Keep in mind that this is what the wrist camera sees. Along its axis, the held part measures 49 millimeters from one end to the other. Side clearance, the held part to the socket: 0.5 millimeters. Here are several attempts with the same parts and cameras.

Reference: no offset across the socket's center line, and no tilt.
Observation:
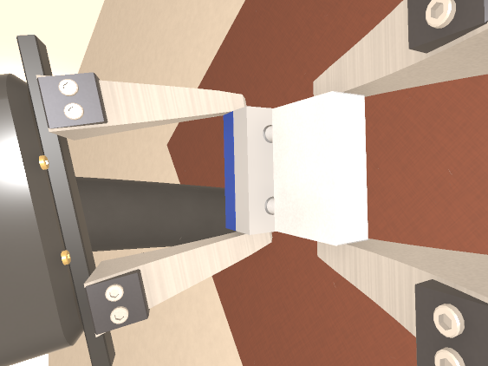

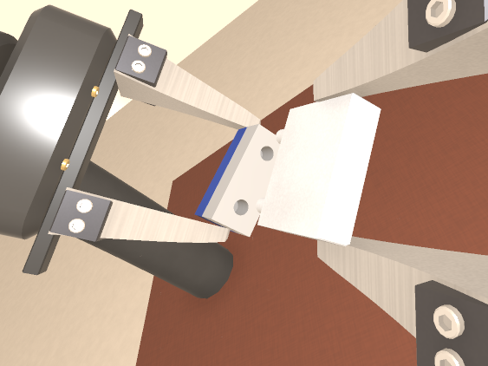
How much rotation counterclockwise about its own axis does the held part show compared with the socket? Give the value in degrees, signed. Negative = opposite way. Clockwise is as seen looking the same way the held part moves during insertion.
10
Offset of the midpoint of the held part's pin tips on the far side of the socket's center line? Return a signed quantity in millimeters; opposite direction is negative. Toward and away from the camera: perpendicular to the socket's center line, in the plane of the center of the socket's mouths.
-6.7
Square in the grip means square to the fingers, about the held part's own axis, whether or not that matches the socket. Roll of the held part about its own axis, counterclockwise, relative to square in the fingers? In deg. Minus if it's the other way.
-19
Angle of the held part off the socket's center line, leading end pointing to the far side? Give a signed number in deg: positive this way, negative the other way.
0
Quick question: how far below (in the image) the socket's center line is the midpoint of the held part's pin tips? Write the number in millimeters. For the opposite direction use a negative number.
-4.0
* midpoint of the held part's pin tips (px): (272, 170)
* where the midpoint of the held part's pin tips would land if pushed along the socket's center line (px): (241, 171)

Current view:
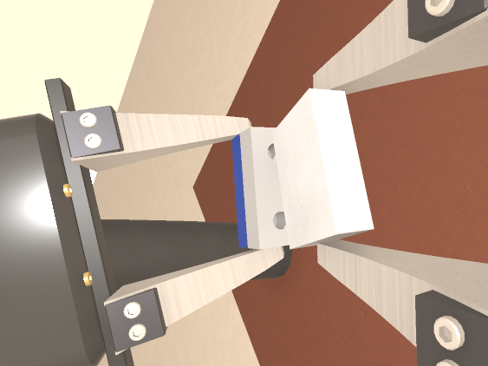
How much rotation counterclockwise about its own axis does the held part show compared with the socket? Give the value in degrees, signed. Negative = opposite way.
0
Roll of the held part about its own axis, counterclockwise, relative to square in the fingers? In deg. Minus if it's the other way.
1
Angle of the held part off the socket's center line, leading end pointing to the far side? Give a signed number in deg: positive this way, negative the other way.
4
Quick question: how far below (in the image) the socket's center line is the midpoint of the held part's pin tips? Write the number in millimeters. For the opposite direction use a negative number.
4.4
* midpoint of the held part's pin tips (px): (285, 195)
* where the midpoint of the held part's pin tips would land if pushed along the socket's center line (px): (279, 196)

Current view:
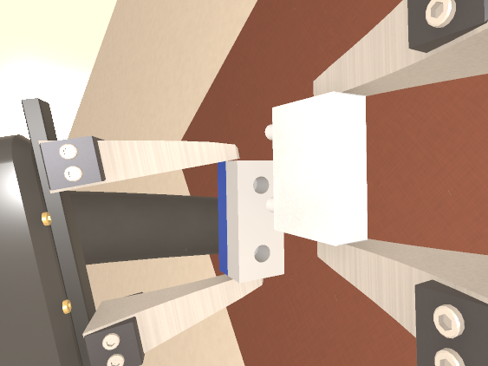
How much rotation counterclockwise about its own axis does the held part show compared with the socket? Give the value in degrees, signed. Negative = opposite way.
0
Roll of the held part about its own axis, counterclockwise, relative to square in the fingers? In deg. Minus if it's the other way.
0
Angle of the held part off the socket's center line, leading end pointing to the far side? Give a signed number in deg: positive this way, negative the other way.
-2
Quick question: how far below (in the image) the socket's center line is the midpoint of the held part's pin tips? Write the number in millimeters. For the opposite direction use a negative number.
-21.4
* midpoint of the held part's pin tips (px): (271, 168)
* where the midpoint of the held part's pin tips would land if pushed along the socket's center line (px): (261, 168)

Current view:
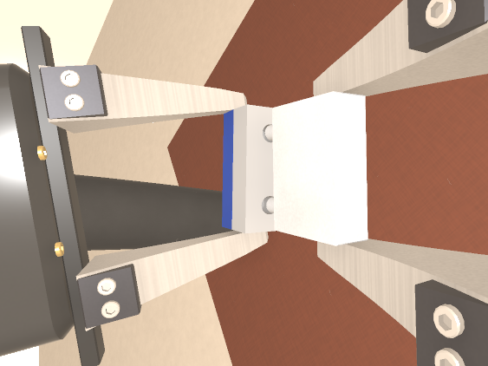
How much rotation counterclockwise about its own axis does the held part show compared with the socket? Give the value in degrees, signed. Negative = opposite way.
2
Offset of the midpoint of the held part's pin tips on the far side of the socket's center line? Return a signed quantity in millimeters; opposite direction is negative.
0.5
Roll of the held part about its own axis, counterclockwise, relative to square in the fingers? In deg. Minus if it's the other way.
0
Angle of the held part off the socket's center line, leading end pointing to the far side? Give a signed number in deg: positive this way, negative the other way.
0
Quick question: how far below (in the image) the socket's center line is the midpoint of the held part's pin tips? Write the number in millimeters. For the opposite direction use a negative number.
-0.1
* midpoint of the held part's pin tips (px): (271, 168)
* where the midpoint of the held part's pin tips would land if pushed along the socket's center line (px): (271, 168)

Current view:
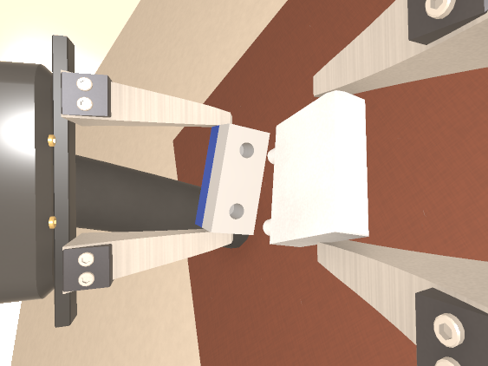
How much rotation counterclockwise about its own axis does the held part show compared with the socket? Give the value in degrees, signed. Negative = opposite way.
-3
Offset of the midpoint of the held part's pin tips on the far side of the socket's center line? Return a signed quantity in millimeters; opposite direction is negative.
-0.5
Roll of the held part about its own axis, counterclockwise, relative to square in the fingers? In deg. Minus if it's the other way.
-13
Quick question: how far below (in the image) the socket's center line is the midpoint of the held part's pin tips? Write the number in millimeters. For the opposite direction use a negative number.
2.3
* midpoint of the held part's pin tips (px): (271, 191)
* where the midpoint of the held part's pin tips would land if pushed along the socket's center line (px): (239, 185)

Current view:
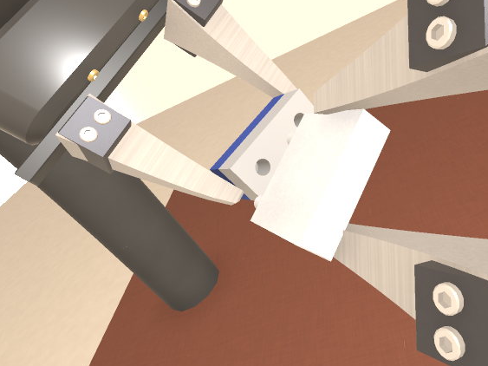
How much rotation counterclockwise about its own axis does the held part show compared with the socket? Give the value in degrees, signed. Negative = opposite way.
15
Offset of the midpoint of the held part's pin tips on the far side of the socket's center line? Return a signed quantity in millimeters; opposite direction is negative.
-9.9
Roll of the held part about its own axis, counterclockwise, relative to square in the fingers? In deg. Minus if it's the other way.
-29
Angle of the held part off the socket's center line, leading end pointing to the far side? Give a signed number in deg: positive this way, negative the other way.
4
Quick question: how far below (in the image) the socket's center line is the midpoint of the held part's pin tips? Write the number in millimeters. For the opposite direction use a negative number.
11.5
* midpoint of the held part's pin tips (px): (277, 170)
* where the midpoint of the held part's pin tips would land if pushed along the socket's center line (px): (265, 170)

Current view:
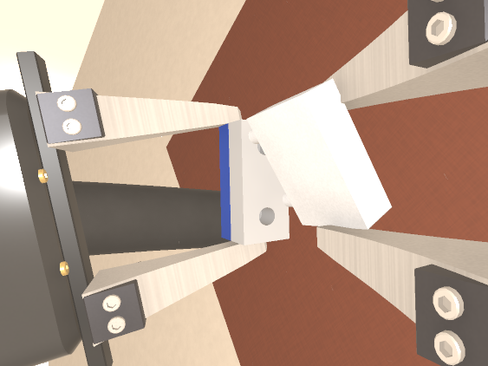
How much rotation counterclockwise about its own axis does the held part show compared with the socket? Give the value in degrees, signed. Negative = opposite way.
28
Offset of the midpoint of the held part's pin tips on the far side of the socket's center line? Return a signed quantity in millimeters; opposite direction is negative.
0.1
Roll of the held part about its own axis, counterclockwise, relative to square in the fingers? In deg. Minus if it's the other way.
28
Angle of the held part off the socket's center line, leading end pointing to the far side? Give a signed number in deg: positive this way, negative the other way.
0
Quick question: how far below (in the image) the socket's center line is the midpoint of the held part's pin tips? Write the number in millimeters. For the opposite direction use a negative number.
-5.3
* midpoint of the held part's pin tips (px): (272, 168)
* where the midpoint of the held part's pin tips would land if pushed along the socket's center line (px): (266, 168)
